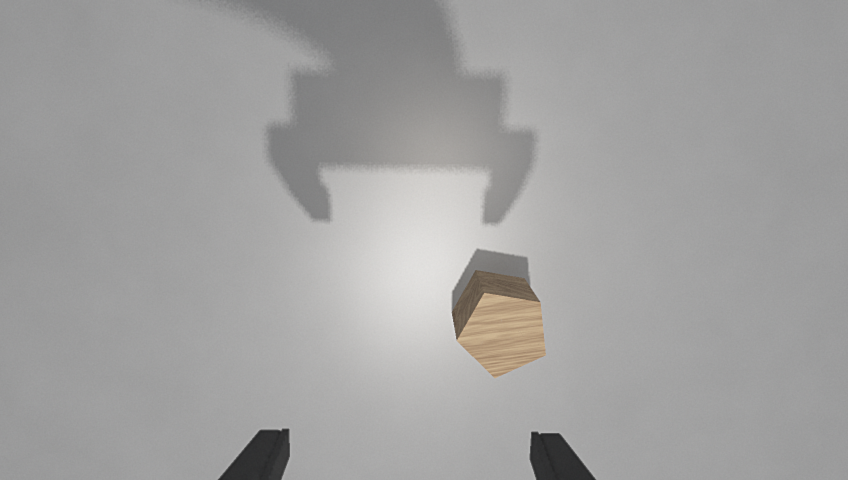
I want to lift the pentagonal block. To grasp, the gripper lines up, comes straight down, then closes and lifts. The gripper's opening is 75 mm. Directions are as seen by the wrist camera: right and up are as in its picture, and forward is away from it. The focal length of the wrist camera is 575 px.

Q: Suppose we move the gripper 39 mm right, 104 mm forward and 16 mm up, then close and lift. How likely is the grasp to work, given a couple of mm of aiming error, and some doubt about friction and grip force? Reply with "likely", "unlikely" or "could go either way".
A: unlikely
